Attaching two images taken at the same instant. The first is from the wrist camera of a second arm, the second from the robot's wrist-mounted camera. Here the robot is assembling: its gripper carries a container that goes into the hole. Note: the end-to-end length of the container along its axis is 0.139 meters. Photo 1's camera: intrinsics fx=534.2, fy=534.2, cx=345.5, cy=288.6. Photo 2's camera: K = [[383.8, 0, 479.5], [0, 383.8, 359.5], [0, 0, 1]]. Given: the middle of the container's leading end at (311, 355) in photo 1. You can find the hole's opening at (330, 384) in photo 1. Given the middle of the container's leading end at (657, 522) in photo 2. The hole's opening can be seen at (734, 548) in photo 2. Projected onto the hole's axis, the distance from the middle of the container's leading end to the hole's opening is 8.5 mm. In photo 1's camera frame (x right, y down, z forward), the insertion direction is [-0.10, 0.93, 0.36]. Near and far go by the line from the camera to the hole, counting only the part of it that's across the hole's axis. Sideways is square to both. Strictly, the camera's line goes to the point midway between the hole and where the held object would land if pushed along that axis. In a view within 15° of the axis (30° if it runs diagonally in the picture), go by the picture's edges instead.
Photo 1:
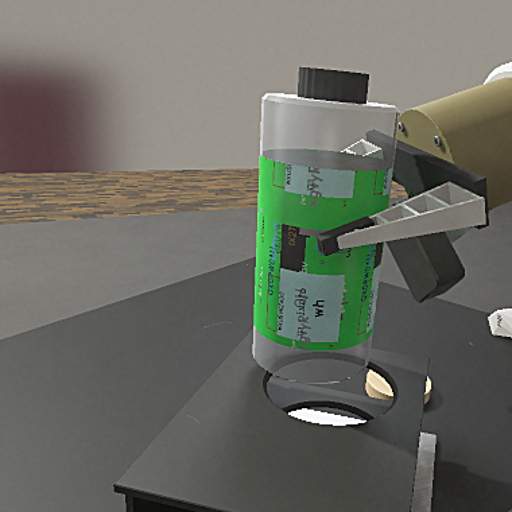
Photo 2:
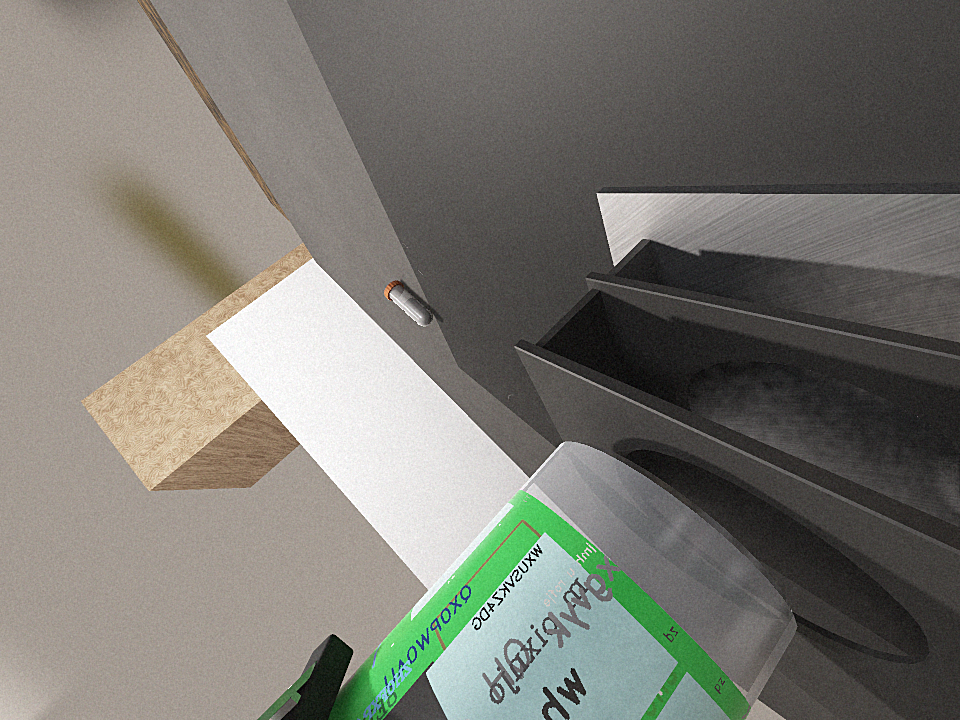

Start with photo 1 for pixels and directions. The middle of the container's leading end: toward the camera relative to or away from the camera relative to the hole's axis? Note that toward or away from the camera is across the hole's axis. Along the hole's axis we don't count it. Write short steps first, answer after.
Photo 1: leading end at (311, 355), hole at (330, 384)
Photo 2: leading end at (657, 522), hole at (734, 548)
Let g be the gap along the axis, d the offset away from photo 1's camera, and s the offset to the right in photo 1
s ≈ -11.5 mm
In photo 1 it looks 13.8 mm out along the axis: 0.85 g + 0.52 d + 0.01 s = 13.8
In photo 2 it looks 5.7 mm out along the axis: 0.95 g - 0.28 d - 0.11 s = 5.7
Solving: g = 8.5 mm, d = 12.9 mm
Final answer: away
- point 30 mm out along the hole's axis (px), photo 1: (336, 331)
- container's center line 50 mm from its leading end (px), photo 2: (526, 696)
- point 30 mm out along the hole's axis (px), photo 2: (664, 651)
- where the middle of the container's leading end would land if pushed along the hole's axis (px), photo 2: (676, 497)
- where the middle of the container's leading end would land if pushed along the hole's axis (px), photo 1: (310, 369)
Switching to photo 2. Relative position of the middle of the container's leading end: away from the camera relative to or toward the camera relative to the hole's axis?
toward
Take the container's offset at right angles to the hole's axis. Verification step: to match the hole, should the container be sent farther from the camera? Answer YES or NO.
YES
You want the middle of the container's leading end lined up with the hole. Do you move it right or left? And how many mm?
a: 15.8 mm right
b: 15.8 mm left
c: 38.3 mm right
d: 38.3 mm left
a
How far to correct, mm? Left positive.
-15.8 mm
